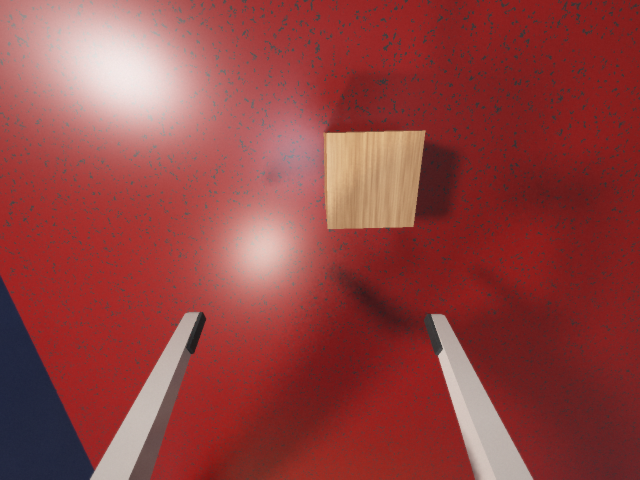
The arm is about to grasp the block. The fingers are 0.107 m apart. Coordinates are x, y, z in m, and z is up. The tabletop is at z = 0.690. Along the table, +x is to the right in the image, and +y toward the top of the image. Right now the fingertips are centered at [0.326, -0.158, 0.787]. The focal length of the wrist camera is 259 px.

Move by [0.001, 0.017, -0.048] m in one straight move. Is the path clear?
Yes

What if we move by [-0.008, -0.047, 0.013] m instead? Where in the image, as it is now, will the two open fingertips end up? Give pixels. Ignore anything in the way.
[195, 406] and [405, 406]

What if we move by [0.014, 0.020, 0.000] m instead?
[229, 279] and [462, 281]
